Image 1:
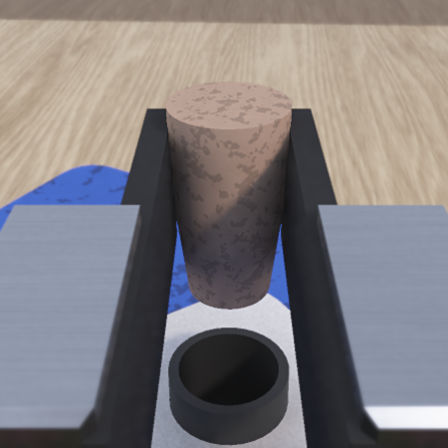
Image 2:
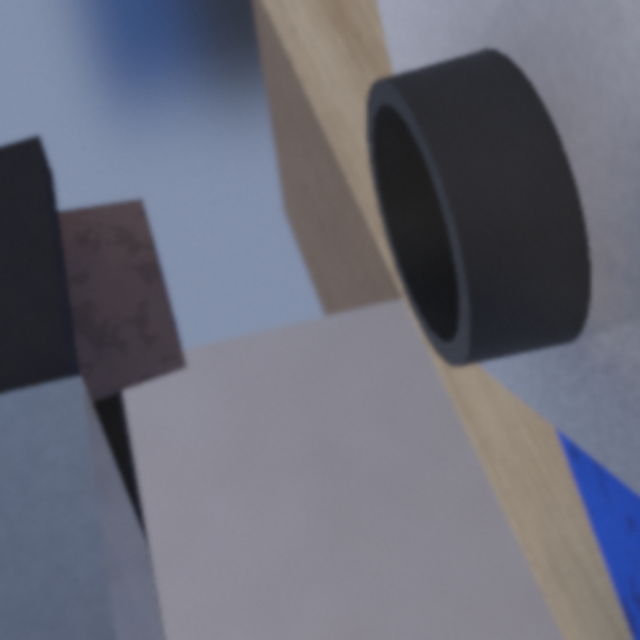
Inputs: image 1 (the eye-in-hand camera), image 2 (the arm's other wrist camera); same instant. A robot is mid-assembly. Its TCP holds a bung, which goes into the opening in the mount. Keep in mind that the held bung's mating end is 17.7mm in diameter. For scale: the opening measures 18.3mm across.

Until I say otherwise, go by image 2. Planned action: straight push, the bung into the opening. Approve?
Yes. It's lined up and straight, so guide it straight in.
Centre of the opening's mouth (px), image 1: [228, 367]
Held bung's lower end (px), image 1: [229, 283]
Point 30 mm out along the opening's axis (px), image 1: [228, 226]
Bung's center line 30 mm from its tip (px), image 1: [228, 121]
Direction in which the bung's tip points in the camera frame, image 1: [0.00, 0.89, 0.45]
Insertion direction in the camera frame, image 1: [0.00, 0.90, 0.45]
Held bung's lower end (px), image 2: [164, 282]
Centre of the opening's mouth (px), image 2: [412, 223]
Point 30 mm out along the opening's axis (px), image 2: [25, 319]
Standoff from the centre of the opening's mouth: 19 mm
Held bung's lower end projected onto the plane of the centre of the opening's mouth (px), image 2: [411, 220]
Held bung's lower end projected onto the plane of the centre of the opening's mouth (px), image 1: [229, 366]

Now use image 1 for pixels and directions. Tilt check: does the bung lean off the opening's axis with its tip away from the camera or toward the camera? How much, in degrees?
0 degrees
